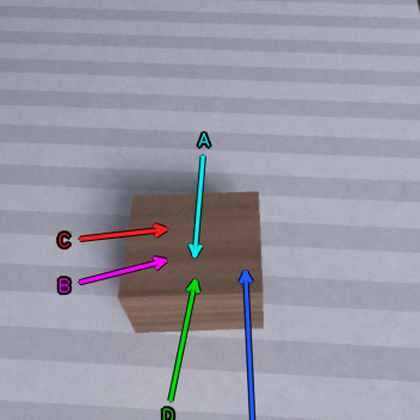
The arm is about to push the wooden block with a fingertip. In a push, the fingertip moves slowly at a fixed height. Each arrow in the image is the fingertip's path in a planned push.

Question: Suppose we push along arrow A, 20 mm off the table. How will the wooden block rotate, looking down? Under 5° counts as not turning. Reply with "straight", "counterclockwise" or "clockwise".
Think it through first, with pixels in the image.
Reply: The push goes from (203, 156) to (194, 255).
In the image, it goes mostly down.
The center of mass is at (198, 261). Projected to the push's height, it's at (195, 250).
The push's line passes through the center of mass.
Pushing down, through the center of mass, slides it with almost no turn.
Answer: straight
